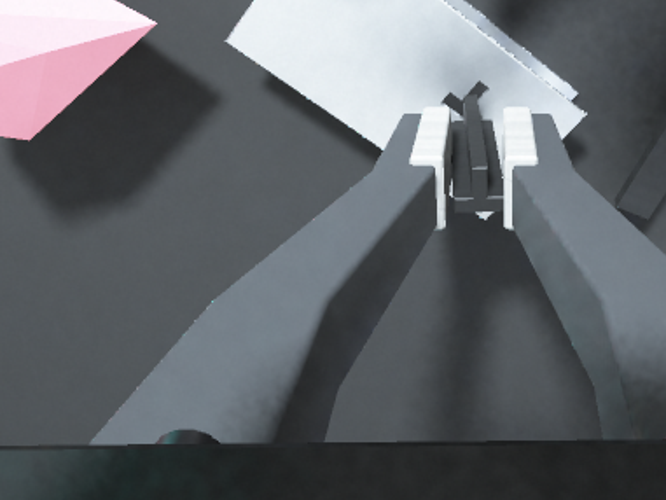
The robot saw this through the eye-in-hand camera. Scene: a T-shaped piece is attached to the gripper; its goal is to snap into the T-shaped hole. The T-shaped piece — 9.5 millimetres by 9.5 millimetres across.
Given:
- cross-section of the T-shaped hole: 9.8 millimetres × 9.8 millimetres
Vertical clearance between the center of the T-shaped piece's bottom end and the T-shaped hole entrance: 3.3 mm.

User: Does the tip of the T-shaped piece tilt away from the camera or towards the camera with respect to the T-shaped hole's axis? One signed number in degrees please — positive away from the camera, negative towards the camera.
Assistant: -2.6

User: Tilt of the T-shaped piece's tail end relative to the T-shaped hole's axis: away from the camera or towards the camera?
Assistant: away

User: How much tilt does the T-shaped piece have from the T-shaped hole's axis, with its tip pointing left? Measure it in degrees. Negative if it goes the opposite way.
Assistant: 3.1

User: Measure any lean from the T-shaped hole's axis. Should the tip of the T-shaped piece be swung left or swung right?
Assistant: It should be swung right.

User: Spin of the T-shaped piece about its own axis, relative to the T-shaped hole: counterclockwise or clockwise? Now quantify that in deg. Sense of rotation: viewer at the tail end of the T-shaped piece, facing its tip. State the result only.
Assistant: counterclockwise, 39.8 degrees

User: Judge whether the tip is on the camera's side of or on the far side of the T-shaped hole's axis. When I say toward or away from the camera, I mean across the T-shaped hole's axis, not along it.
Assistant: far side

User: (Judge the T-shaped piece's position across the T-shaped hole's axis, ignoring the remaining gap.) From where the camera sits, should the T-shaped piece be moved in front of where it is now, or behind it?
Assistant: in front
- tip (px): (470, 114)
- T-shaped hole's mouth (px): (470, 100)
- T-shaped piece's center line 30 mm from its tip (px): (479, 186)
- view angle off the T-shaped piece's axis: 26.1 degrees
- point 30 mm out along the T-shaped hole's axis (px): (470, 161)
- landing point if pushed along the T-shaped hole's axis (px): (470, 108)
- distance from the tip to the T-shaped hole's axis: 1.9 mm
